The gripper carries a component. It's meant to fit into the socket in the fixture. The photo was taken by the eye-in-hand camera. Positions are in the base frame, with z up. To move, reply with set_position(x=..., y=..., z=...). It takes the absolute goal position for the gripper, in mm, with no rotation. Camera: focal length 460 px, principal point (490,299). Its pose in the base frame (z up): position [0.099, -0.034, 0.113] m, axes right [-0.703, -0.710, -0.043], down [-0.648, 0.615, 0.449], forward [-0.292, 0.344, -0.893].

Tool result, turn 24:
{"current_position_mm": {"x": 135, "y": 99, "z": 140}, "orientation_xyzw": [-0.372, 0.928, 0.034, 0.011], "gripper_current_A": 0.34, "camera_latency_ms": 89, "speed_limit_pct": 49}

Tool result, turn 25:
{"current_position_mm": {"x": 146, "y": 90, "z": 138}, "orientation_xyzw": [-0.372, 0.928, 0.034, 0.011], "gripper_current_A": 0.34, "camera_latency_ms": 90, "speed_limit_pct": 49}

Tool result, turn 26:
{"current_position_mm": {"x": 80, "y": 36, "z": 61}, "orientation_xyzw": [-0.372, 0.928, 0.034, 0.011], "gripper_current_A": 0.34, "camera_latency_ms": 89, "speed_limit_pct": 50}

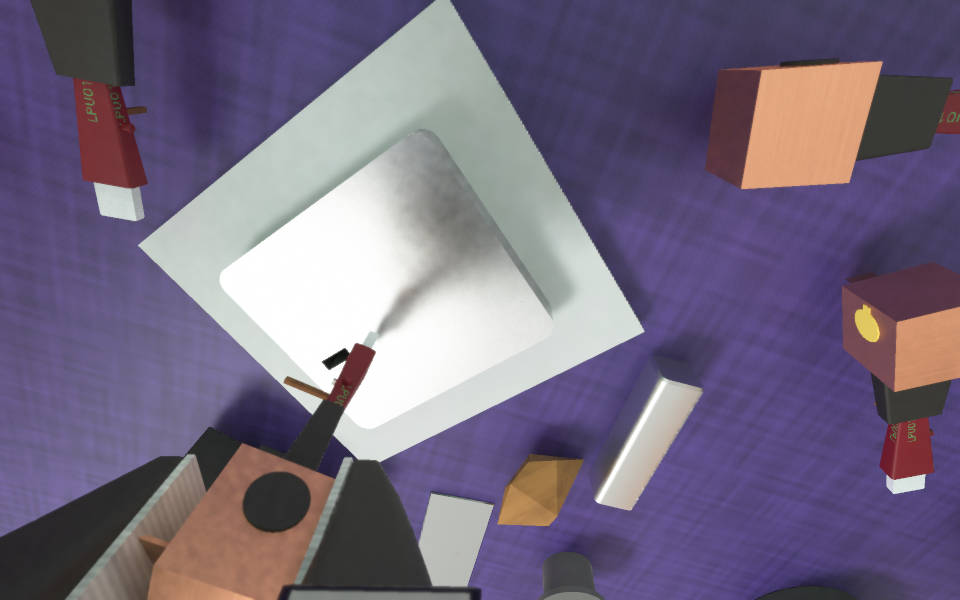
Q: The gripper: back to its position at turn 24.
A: set_position(x=135, y=99, z=140)
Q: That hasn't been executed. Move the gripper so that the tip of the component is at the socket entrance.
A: set_position(x=82, y=48, z=58)
